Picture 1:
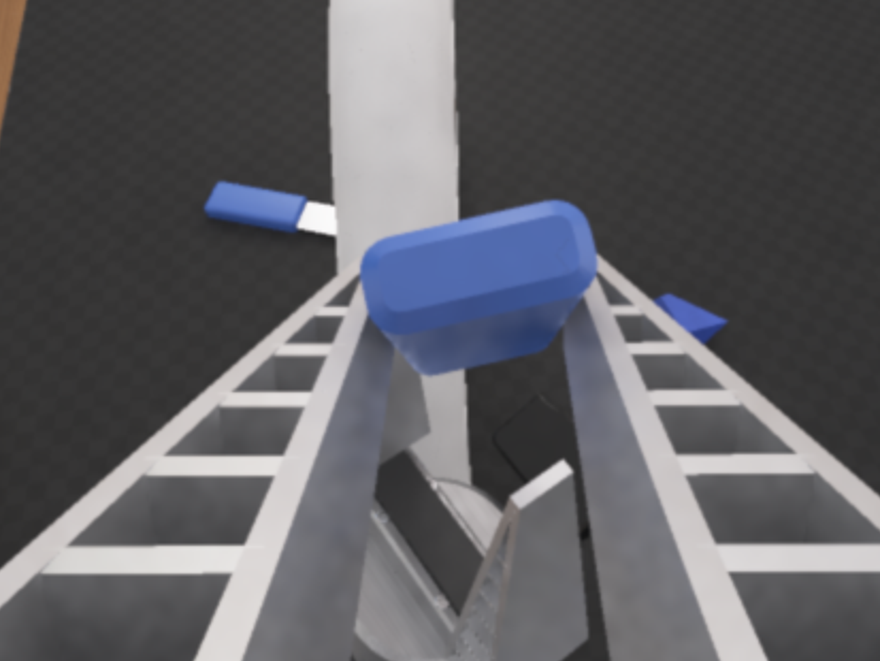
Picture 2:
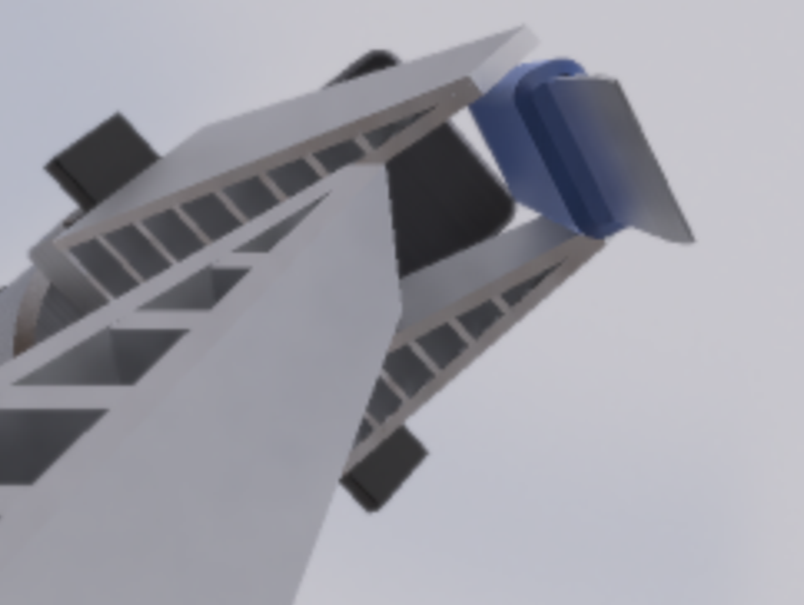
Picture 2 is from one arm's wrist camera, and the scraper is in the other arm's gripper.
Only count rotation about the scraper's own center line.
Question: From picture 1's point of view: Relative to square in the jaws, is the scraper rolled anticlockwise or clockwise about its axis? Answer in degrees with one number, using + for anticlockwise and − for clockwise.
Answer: 13
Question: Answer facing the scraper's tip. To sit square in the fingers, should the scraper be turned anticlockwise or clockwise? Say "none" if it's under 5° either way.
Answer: anticlockwise
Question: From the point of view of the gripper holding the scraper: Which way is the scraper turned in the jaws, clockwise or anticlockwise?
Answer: anticlockwise
